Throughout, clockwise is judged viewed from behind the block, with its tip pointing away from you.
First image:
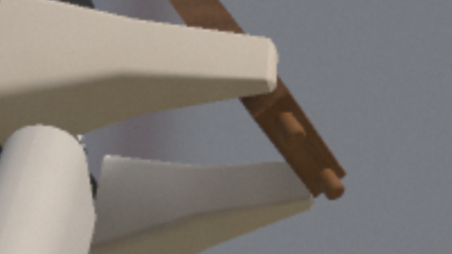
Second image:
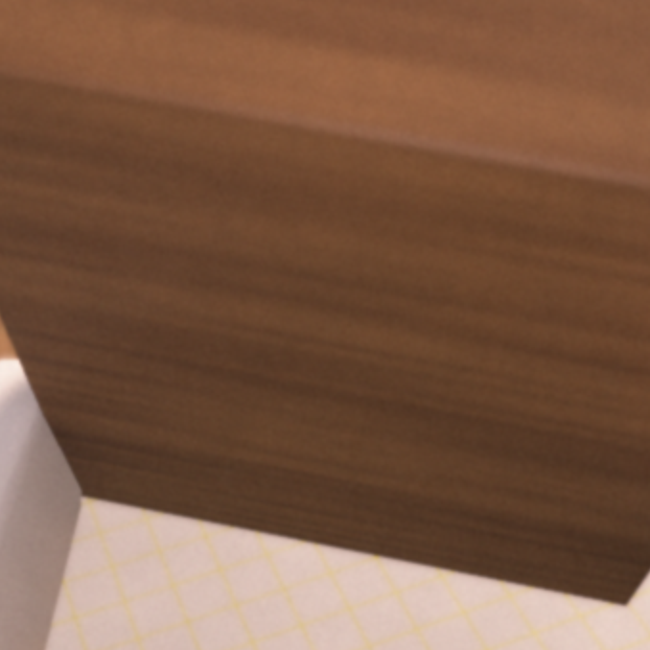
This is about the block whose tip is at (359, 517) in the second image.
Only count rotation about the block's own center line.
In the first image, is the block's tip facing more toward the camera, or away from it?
toward

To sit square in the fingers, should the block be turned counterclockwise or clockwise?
counterclockwise
